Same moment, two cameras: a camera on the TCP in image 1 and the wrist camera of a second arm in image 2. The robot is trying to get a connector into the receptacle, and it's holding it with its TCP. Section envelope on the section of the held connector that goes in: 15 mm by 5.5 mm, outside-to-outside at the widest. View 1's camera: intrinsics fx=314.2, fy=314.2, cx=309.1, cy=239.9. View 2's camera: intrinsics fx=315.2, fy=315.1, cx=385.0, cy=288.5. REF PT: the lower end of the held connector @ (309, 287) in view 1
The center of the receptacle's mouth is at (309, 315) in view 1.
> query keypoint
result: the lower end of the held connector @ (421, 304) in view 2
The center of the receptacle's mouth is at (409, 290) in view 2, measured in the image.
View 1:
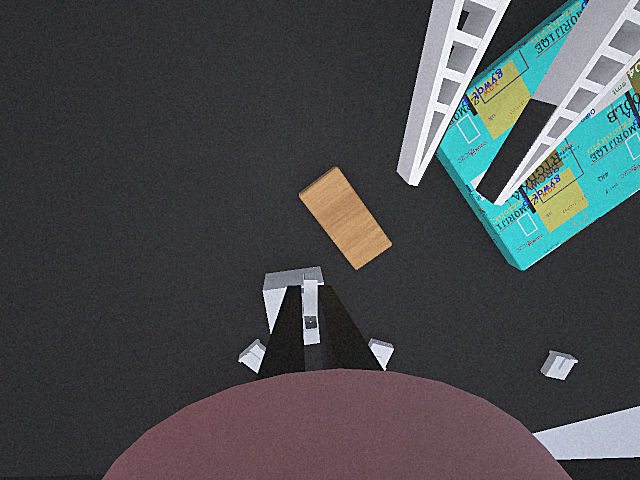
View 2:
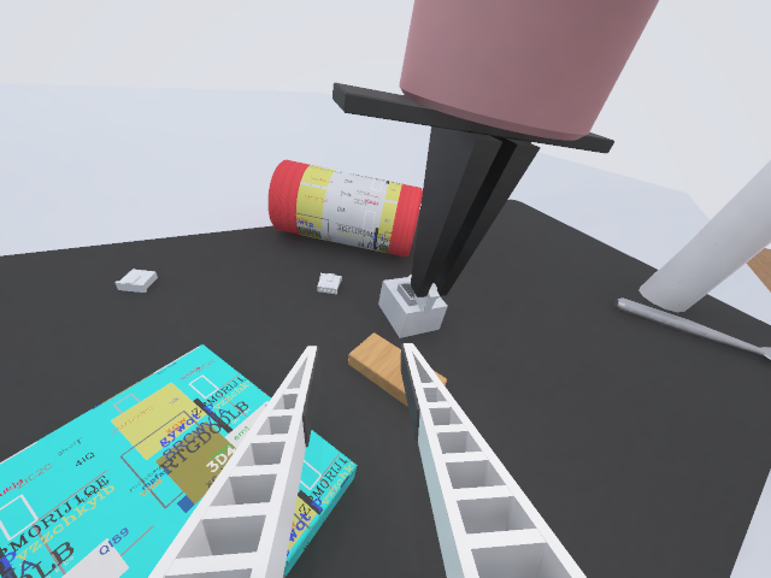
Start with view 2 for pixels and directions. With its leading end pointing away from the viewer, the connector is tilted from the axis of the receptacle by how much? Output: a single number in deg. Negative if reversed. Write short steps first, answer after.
Leading end at (421, 304)
10 mm back along its center line: (426, 293)
If it were straight, that would be at (425, 291)
The difference has a component of 1.4 px toward the viewer
At about 0.95 px/mm, that's 1.4 / 0.95 = 1.5 mm
Its back end leans asin(1.5 / 10) = 9° that way, so its leading end points away from the viewer
Answer: 9
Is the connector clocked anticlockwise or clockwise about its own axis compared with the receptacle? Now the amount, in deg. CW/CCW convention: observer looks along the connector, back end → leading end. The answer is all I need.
8 deg clockwise
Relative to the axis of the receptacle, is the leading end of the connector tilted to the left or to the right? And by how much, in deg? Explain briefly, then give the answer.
Leading end at (421, 304)
10 mm back along its center line: (426, 293)
If it were straight, that would be at (425, 291)
The difference has a component of 1.7 px to the right
At about 1.67 px/mm, that's 1.7 / 1.67 = 1.0 mm
Its back end leans asin(1.0 / 10) = 6° that way, so its leading end points to the left
Answer: 6 deg left
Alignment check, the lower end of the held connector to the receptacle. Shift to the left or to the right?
left
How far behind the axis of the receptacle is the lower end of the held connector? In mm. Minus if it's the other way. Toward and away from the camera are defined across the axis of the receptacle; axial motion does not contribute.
-14.7
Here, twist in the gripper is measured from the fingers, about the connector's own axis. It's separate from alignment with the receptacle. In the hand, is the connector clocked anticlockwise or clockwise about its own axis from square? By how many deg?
0 deg
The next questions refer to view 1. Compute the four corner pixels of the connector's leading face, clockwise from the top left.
(303, 272), (314, 272), (314, 302), (303, 302)
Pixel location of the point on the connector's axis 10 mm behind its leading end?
(310, 293)
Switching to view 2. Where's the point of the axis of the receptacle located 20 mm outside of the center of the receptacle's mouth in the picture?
(416, 265)
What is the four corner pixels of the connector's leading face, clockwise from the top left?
(413, 295), (421, 295), (429, 313), (421, 314)
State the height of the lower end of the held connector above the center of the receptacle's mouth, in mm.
2.6
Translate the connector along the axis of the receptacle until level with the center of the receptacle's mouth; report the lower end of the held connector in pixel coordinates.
(420, 307)
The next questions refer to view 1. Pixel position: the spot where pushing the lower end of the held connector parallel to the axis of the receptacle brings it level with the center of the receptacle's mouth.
(308, 285)
